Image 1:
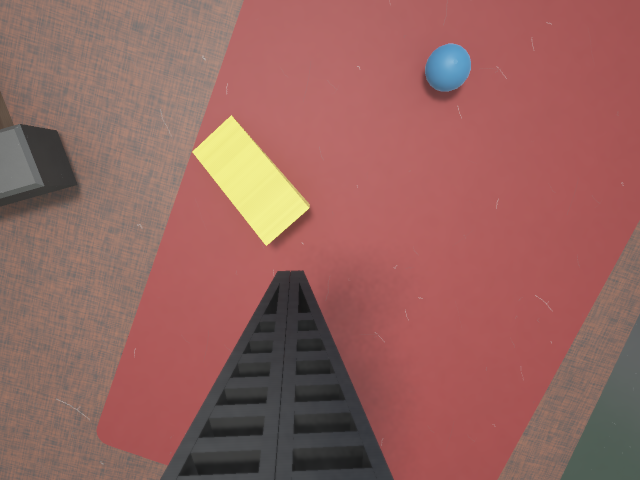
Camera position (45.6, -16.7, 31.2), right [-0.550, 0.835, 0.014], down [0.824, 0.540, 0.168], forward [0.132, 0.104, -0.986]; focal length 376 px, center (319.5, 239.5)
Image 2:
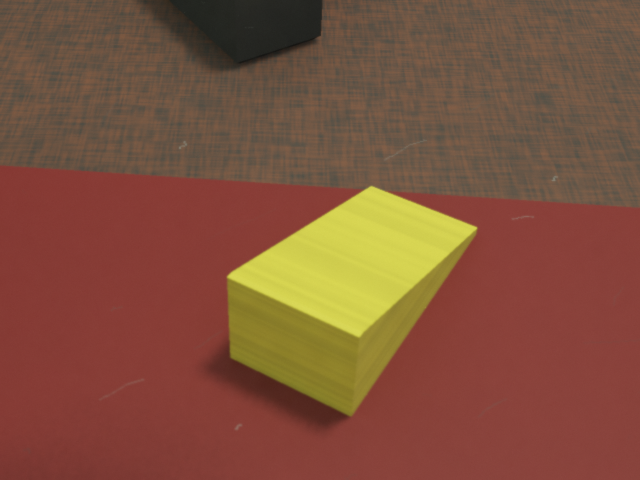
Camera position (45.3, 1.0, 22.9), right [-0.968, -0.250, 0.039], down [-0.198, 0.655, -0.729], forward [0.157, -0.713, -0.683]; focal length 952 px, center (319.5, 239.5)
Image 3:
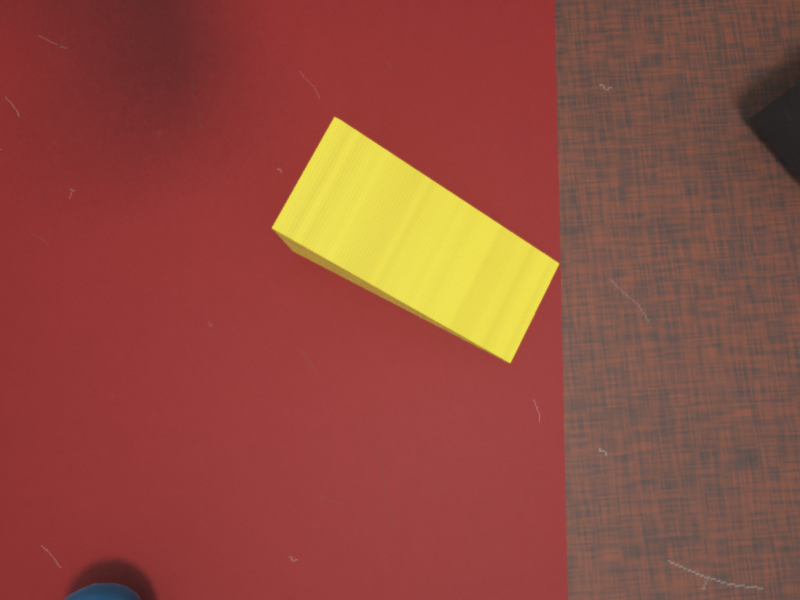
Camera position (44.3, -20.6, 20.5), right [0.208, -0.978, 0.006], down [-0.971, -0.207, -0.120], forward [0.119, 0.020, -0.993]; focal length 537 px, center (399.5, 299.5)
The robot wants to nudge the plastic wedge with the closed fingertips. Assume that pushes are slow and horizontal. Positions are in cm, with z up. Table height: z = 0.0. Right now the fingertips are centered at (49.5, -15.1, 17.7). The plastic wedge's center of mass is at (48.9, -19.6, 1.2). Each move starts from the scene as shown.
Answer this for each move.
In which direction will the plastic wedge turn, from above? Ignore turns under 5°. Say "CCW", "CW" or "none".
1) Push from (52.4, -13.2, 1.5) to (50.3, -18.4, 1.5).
CW
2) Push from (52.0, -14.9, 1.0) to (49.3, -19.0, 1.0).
none
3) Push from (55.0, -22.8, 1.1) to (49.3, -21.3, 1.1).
CW
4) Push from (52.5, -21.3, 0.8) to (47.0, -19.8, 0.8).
CW
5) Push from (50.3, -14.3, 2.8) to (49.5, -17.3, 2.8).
none
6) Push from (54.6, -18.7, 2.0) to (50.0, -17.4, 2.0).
CCW
